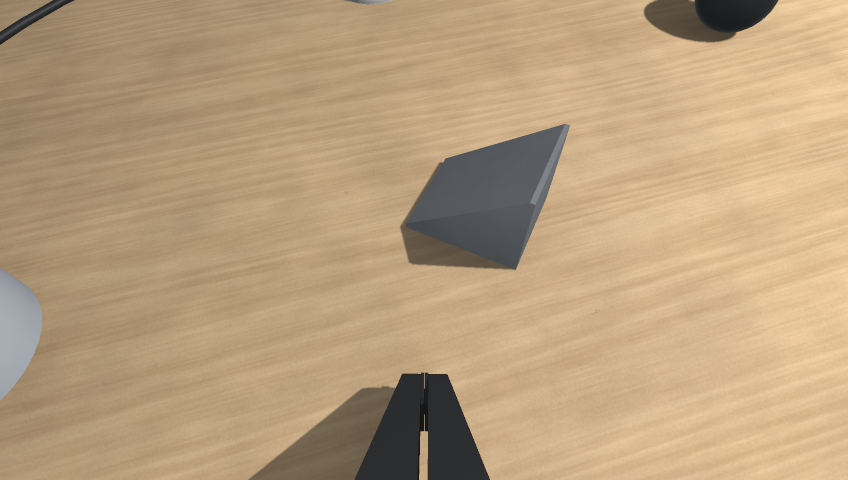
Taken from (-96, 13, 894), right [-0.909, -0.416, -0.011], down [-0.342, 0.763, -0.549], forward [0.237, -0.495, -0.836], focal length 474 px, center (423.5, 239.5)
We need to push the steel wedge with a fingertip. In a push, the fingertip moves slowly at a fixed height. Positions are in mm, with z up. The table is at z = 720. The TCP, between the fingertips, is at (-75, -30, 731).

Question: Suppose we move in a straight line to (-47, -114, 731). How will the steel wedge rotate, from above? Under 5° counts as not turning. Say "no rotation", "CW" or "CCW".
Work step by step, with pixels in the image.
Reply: The push goes from (424, 384) to (444, 185).
In the image, it goes mostly up.
The center of mass is at (497, 196). Projected to the push's height, it's at (496, 202).
The push's line passes left of the center of mass.
Pushing up, left of the center of mass, turns it clockwise.
Answer: CW

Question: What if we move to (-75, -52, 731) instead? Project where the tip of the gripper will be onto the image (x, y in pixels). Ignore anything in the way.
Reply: (450, 328)

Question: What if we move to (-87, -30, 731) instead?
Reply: (457, 399)
